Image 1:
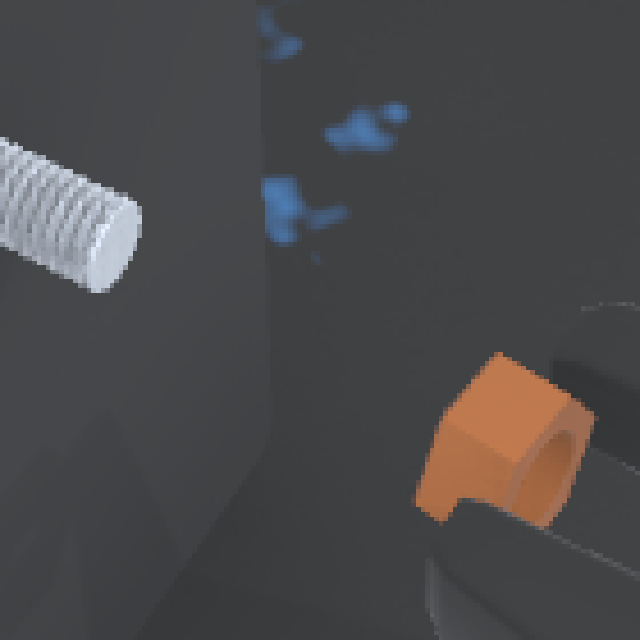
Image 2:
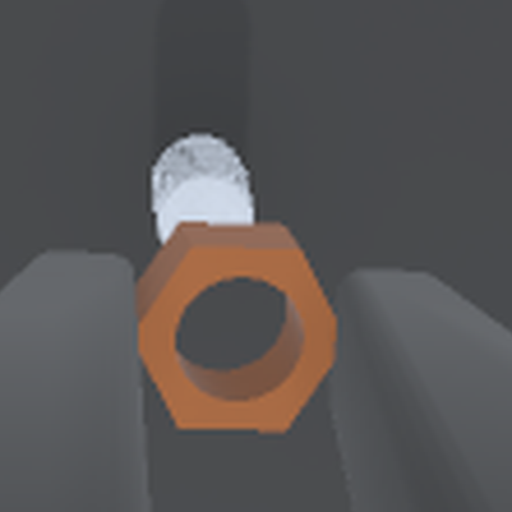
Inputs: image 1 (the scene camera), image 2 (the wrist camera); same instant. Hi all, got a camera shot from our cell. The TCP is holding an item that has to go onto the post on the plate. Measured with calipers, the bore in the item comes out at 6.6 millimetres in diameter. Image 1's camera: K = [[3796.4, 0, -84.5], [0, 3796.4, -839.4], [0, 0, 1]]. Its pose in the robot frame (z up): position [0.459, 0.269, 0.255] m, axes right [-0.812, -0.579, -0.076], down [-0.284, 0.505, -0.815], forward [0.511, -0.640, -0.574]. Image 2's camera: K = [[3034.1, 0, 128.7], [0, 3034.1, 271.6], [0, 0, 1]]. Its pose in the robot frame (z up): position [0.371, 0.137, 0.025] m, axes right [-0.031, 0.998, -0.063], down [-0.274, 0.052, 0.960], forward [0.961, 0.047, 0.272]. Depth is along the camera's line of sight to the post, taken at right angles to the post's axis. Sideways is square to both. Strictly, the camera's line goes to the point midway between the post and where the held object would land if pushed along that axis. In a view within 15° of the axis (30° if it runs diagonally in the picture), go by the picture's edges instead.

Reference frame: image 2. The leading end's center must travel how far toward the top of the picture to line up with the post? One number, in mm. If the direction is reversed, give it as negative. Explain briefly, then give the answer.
Leading end at (224, 310), post at (205, 221)
Gap along the axis ≈ 23.4 mm
Pushed straight on, it lands at (207, 198)
Its miss has a component of 23.3 px toward the top of the picture
Scale that way ≈ 16.21 px/mm
Offset = 23.3 / 16.21 = 1.4 mm
So: -1.4
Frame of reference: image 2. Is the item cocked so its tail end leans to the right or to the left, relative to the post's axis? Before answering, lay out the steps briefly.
Leading end at (224, 310)
10 mm back along its center line: (255, 369)
If it were straight, that would be at (233, 369)
The difference has a component of 21.8 px to the right
At about 20.38 px/mm, that's 21.8 / 20.38 = 1.1 mm
Its tail end leans asin(1.1 / 10) = 6° that way, so its leading end points to the left
So: right
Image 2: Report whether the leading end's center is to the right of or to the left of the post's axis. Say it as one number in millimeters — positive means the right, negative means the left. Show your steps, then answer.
Leading end at (224, 310), post at (205, 221)
Gap along the axis ≈ 23.4 mm
Pushed straight on, it lands at (207, 198)
Its miss has a component of 1.6 px to the right
Scale that way ≈ 16.75 px/mm
Offset = 1.6 / 16.75 = 0.1 mm
So: 0.1
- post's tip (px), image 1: (116, 247)
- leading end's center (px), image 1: (466, 435)
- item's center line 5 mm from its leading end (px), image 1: (540, 482)
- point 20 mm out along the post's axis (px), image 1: (413, 393)
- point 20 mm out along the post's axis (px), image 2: (219, 318)
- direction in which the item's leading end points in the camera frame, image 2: [-0.12, -0.27, 0.95]
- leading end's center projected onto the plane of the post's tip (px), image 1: (118, 263)
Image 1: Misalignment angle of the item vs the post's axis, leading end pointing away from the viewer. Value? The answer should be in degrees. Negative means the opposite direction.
3
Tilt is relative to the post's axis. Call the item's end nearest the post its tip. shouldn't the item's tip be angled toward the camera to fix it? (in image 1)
yes
